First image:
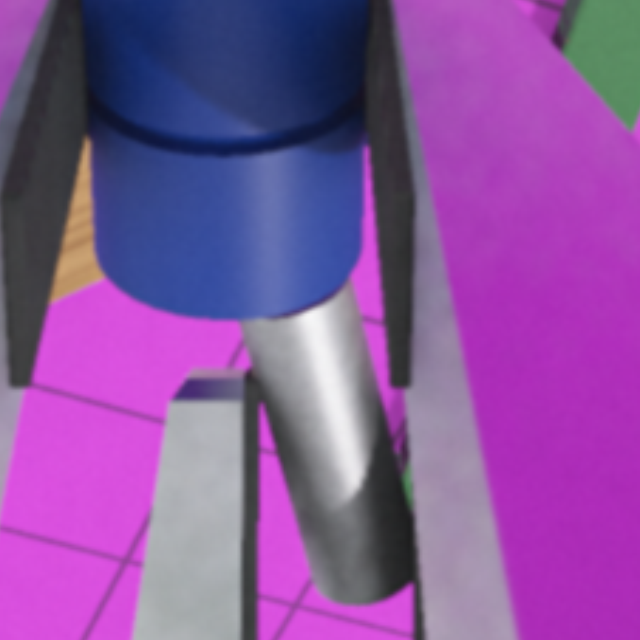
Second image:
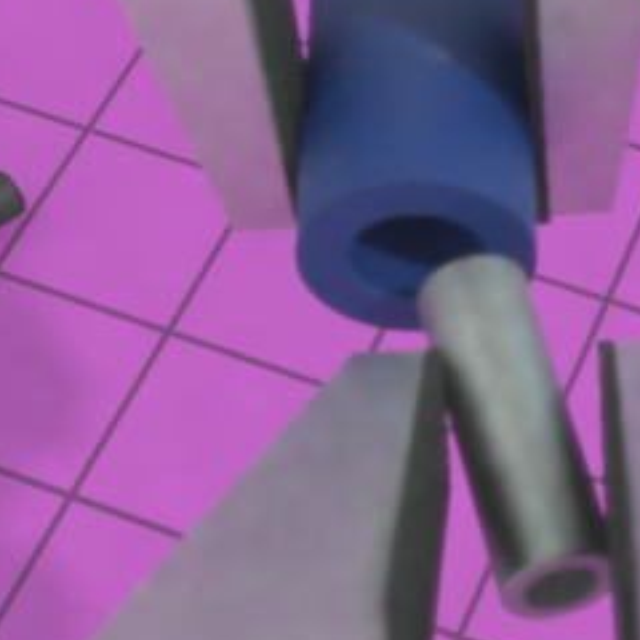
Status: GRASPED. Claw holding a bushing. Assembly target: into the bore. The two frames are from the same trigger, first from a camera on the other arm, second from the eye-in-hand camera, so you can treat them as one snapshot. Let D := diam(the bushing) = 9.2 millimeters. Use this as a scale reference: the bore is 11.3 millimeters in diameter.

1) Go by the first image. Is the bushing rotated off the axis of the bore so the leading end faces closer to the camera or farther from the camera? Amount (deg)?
Farther, 1°
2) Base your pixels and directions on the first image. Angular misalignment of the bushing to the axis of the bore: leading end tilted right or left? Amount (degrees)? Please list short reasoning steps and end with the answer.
Leading end at (290, 281)
20 mm back along its center line: (345, 485)
If it were straight, that would be at (289, 488)
The difference has a component of 55.2 px right
At about 12.56 px/mm, that's 55.2 / 12.56 = 4.4 mm
Its back end leans asin(4.4 / 20) = 13° that way, so its leading end points left
Answer: Left, 13°
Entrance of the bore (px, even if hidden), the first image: (229, 238)
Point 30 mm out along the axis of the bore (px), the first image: (233, 547)
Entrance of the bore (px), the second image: (417, 260)
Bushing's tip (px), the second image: (472, 293)
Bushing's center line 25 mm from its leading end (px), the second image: (549, 547)
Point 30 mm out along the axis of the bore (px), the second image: (414, 579)
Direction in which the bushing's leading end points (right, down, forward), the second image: [-0.27, -0.77, 0.57]
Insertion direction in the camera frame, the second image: [-0.05, -0.81, 0.58]
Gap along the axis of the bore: 3.8 mm
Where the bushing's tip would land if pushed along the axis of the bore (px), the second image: (471, 257)
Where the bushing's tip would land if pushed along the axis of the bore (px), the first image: (290, 239)
